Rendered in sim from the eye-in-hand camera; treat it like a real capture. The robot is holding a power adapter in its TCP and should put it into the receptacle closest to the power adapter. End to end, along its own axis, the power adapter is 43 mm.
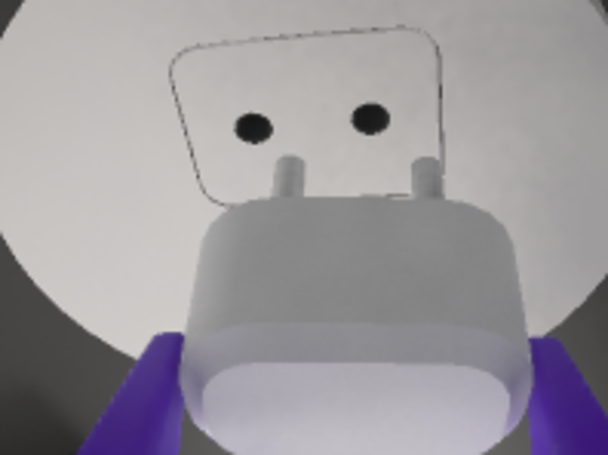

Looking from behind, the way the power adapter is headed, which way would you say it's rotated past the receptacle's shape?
Clockwise.
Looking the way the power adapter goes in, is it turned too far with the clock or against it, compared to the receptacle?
With it
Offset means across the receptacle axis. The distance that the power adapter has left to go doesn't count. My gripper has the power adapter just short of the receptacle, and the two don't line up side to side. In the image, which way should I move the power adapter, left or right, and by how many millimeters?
Left, 7.3 mm
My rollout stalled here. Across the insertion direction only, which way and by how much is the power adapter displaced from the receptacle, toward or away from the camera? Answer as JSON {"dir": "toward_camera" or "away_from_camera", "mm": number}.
{"dir": "toward_camera", "mm": 6.4}
